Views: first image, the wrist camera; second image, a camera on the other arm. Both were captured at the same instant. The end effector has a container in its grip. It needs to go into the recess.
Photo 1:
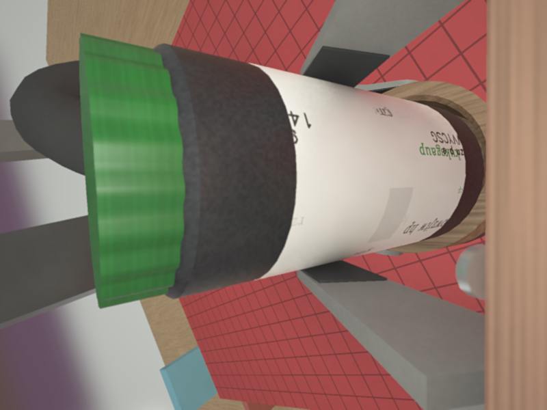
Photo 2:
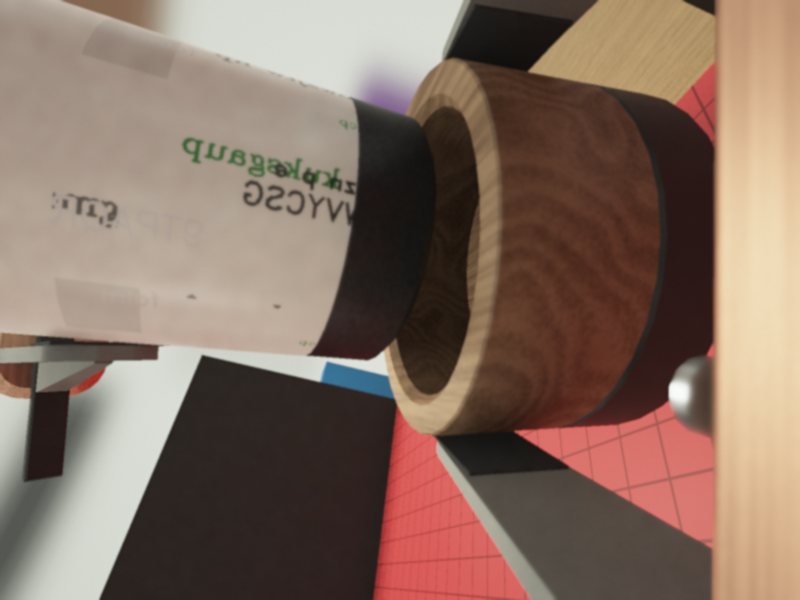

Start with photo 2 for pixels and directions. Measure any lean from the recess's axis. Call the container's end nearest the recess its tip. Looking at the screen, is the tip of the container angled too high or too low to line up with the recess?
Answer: Too low

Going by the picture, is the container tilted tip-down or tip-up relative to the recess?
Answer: tip-down

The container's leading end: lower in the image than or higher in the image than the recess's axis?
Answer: higher

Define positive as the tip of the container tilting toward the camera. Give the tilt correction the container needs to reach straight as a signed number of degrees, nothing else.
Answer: 7

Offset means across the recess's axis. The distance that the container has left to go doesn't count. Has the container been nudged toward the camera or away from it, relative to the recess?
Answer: Away from it

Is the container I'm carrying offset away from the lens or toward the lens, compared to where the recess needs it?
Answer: It's offset away from the lens.

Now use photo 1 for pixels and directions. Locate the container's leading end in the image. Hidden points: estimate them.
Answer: (411, 174)

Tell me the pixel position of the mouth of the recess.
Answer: (401, 168)

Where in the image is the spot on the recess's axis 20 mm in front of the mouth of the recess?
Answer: (380, 163)

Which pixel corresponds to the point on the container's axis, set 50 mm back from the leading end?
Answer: (327, 175)

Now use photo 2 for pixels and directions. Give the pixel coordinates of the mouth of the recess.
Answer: (415, 254)

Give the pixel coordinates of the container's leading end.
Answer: (382, 242)

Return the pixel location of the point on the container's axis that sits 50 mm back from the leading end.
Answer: (144, 195)

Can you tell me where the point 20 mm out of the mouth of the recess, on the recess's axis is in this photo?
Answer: (327, 249)

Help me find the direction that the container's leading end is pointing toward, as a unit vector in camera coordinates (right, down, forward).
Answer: [0.91, 0.13, 0.39]

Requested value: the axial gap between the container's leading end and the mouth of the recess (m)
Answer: 0.006 m

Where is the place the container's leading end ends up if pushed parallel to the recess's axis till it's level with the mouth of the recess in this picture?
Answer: (407, 244)

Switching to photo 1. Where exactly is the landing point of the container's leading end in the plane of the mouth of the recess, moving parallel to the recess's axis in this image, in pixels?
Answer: (416, 175)
